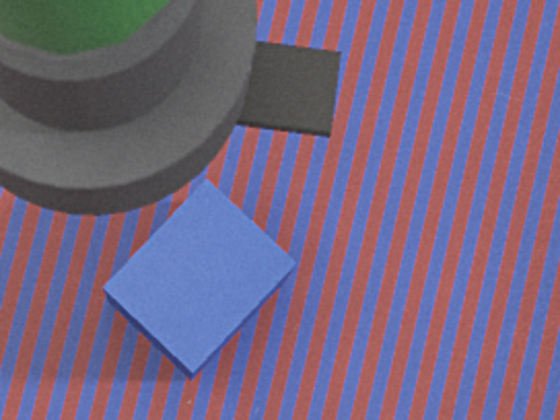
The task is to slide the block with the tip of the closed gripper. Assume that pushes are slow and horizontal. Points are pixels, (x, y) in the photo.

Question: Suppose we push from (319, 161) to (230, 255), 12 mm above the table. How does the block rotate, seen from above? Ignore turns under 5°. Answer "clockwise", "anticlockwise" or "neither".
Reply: neither
